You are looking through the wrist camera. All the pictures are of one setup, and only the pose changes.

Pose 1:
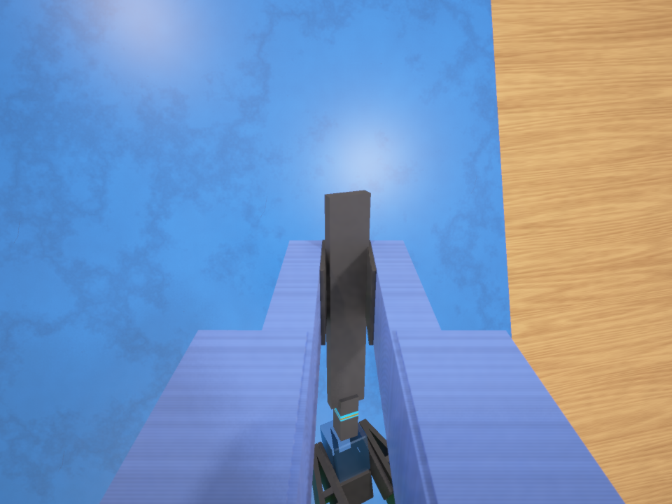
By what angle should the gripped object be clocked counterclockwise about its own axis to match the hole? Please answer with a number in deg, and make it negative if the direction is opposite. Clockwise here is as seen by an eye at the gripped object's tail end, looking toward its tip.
1

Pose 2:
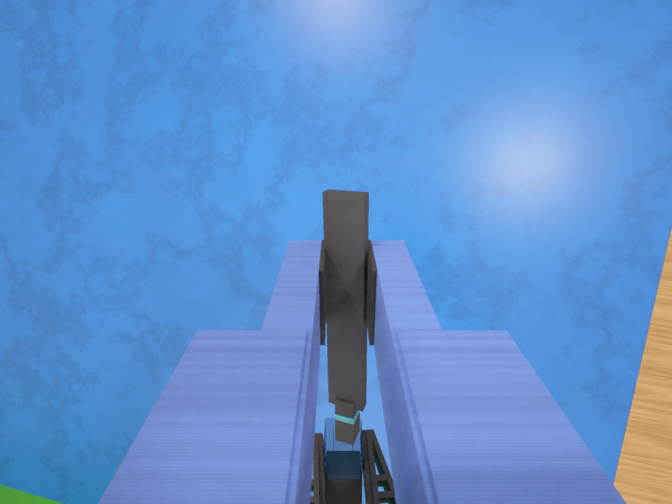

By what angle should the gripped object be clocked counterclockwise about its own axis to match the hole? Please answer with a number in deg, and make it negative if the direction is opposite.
21

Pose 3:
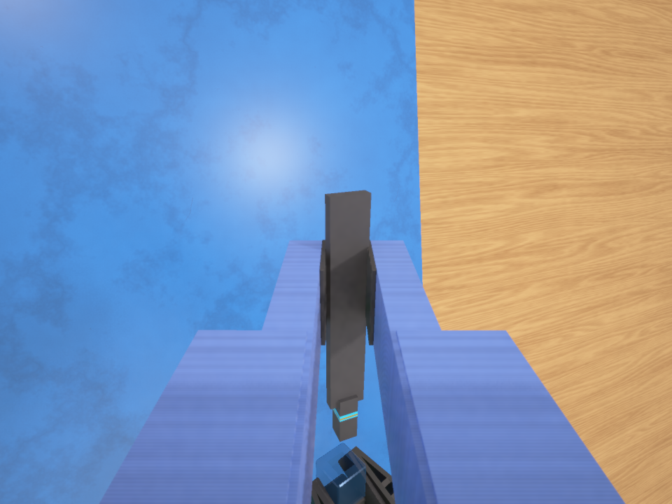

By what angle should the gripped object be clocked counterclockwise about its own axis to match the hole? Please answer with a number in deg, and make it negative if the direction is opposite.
16
